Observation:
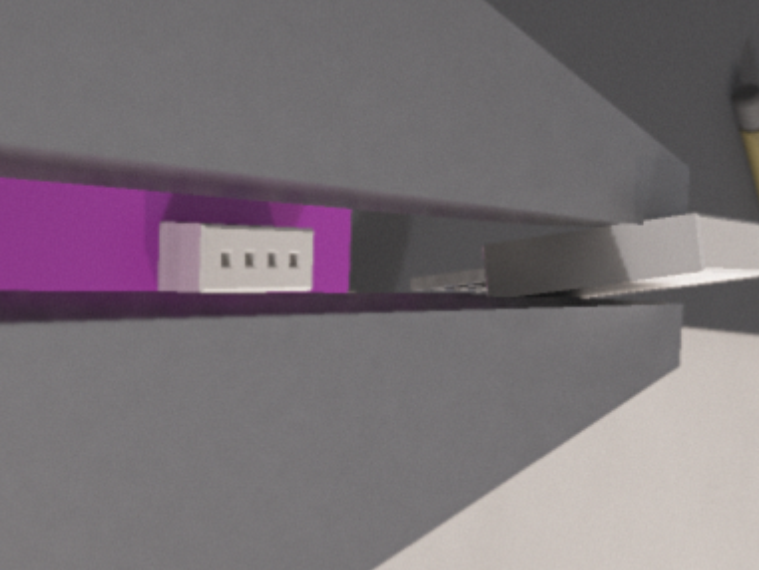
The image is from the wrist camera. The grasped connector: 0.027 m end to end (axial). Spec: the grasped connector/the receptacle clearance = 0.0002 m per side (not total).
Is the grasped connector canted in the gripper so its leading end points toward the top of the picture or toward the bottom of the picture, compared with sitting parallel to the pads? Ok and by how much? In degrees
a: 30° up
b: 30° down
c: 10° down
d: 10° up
c
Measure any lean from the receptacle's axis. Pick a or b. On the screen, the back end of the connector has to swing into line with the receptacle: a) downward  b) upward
a
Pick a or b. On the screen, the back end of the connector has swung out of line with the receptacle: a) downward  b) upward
b
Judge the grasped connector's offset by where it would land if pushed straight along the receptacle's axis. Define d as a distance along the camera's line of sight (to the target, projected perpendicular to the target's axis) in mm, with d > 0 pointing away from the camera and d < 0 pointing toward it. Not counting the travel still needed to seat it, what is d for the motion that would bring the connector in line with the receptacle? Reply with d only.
11
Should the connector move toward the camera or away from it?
away
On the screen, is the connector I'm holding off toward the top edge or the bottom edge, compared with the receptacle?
bottom
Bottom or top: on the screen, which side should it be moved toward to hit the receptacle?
top
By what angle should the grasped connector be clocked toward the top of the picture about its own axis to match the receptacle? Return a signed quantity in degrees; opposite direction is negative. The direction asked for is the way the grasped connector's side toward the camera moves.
-1
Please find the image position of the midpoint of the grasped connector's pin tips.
(446, 285)
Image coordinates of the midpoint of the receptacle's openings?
(262, 259)
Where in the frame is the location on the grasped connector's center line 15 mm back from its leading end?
(601, 263)
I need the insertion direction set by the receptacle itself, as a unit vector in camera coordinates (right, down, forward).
[-0.93, -0.05, 0.36]
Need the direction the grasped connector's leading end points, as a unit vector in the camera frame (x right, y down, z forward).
[-0.93, 0.12, 0.35]
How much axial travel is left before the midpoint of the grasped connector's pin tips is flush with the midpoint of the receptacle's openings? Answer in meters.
0.029 m
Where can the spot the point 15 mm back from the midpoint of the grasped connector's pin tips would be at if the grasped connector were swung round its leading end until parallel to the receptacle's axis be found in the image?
(601, 294)
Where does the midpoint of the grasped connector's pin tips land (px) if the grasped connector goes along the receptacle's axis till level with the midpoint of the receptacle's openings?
(184, 270)
